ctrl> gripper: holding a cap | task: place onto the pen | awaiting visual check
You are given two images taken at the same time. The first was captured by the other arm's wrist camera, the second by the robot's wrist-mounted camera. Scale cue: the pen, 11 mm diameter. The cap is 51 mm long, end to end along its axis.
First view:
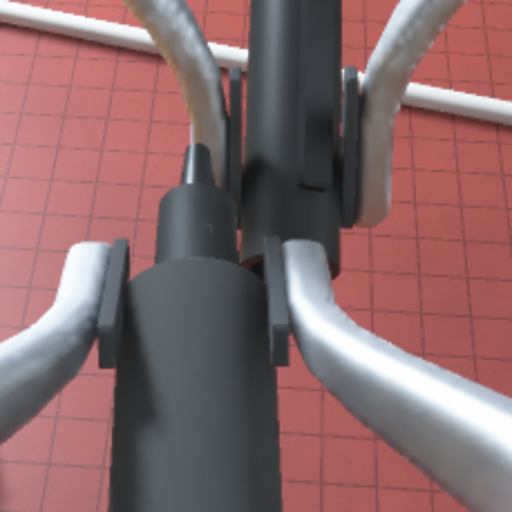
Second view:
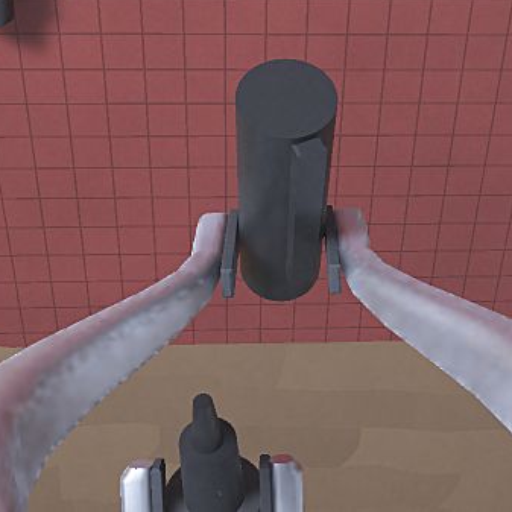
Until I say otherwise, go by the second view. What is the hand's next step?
Tilt the cap's rear end 19° to the far side, pivoting on its leading end. Shift the cap 15.7 mm left and 27.8 mm to the near side. Then guide it straight on.
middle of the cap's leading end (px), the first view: (289, 271)
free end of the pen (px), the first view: (197, 151)
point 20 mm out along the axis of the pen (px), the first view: (198, 49)
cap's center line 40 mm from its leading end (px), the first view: (295, 37)
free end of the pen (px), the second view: (202, 401)
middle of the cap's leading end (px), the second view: (280, 265)
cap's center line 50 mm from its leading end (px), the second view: (286, 100)
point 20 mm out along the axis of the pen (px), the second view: (191, 314)
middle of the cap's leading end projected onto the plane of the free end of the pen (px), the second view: (280, 275)
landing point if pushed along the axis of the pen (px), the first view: (290, 285)
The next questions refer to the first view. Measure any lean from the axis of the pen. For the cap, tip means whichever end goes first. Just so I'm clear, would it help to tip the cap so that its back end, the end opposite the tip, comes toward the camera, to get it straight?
No
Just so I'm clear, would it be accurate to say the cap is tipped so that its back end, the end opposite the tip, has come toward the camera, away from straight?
Yes
